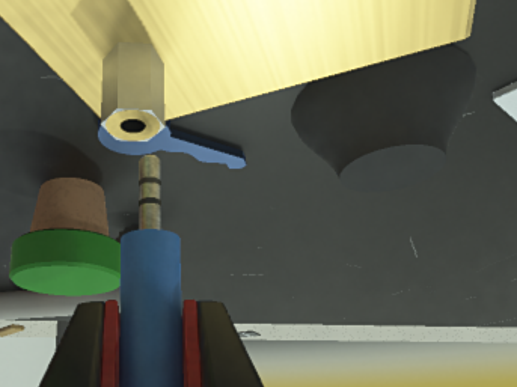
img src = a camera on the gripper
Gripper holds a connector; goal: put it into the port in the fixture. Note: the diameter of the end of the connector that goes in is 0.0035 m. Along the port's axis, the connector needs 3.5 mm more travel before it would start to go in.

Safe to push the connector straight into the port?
No. Move the connector 2.7 mm to the left and 3.9 mm toward the viewer. Then push it straight in.
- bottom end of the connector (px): [149, 158]
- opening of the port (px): [133, 125]
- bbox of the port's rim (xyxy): [120, 118, 145, 133]
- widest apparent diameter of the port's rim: 26 px
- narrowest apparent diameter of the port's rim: 15 px
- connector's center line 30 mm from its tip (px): [151, 345]
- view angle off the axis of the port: 57°
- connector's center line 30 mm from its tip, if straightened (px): [150, 345]
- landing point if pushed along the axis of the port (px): [149, 139]
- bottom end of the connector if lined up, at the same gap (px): [132, 145]
